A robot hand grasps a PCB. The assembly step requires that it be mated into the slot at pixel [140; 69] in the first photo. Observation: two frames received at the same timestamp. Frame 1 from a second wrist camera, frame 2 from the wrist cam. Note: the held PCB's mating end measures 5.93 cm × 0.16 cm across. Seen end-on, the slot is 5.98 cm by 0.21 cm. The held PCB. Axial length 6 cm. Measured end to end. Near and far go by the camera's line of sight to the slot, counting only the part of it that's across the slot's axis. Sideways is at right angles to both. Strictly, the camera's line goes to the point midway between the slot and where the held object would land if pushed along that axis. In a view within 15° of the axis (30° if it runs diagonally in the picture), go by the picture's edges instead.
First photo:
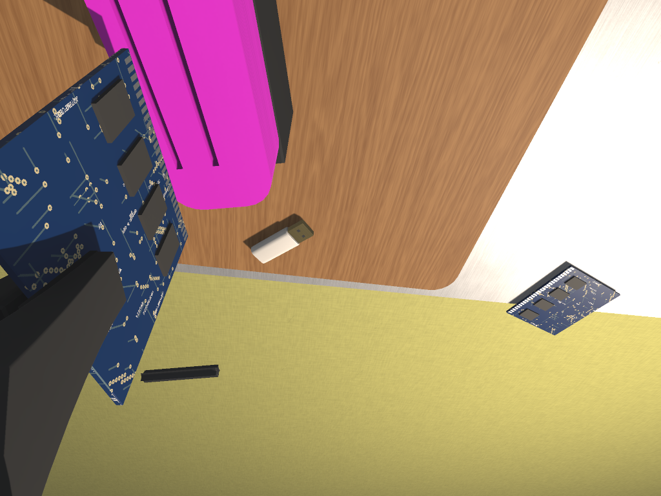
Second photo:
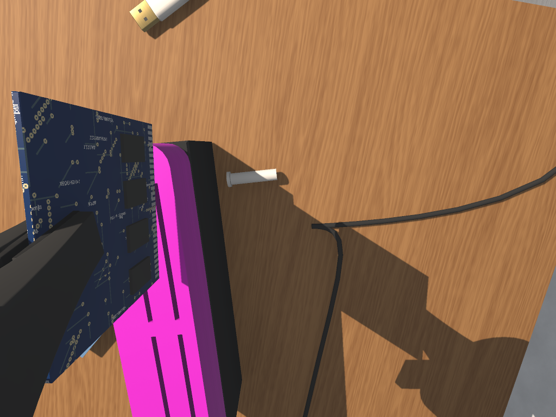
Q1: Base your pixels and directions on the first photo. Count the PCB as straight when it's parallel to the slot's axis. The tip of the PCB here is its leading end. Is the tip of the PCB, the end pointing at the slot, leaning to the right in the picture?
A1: No
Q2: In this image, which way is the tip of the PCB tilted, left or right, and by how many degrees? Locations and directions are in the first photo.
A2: Left, 2 degrees
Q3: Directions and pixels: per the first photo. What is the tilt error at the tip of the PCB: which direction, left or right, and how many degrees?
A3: Left, 2°
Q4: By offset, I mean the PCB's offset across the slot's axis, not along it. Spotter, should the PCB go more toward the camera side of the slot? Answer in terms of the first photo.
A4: Yes
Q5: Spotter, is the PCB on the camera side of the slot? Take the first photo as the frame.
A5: No
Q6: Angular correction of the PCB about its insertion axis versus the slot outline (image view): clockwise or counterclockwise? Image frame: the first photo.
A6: counterclockwise
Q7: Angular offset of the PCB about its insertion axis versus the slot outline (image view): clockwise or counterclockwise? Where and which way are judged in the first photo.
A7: clockwise
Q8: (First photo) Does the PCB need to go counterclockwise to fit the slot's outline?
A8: Yes
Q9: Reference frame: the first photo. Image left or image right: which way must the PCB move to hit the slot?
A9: Image left
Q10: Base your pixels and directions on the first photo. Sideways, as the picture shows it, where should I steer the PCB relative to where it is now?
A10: Further left
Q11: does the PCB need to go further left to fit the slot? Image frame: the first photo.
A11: yes
